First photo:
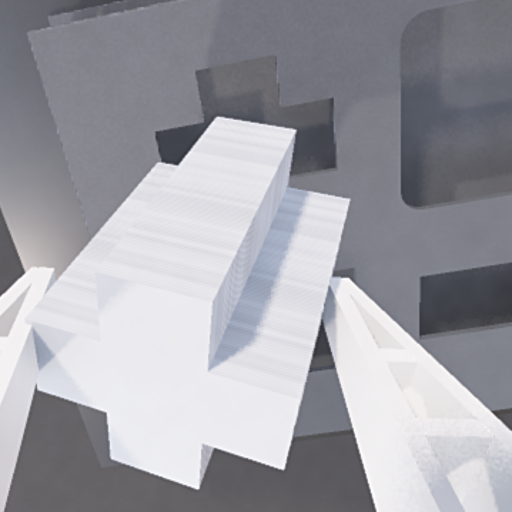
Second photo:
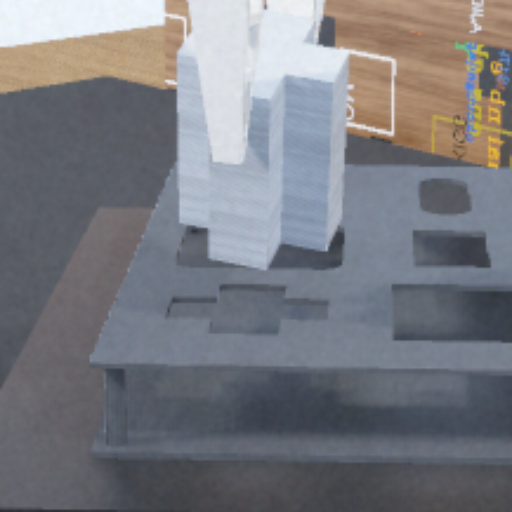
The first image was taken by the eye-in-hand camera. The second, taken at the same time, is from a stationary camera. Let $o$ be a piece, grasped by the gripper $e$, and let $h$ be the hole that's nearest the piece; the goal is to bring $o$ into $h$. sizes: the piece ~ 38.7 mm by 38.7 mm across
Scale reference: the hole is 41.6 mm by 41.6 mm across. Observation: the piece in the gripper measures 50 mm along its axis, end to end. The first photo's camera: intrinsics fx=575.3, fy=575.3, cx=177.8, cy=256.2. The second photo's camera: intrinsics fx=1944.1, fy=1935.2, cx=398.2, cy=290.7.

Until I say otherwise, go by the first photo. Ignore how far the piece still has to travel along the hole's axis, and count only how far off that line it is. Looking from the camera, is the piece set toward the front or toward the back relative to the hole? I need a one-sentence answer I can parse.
It is set toward the back.
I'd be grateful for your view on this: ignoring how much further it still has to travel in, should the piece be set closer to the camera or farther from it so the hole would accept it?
closer
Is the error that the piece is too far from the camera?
Yes
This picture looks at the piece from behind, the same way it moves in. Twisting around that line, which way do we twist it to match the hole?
Counterclockwise.
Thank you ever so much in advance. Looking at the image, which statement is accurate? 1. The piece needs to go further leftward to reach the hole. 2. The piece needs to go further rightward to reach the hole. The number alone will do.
2
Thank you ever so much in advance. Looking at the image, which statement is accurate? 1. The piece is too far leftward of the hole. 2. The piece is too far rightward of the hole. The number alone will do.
1
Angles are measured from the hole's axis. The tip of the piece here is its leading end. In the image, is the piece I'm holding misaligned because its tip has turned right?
Yes
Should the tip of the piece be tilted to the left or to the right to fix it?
The tip should be tilted to the left.
